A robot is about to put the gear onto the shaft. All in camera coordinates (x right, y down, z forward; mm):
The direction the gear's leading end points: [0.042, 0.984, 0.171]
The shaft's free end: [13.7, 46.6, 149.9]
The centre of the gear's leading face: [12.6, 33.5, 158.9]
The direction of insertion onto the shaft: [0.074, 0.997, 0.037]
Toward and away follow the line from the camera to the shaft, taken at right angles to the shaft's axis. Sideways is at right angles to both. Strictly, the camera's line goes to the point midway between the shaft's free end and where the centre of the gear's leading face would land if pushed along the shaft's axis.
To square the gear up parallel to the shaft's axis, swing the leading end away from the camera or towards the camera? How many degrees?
towards, 7.6 degrees

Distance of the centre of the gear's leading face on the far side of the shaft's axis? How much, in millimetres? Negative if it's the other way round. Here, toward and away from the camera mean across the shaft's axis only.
9.4

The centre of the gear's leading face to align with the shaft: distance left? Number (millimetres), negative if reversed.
-0.8

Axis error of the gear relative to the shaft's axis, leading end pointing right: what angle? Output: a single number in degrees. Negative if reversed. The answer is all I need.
-2.3
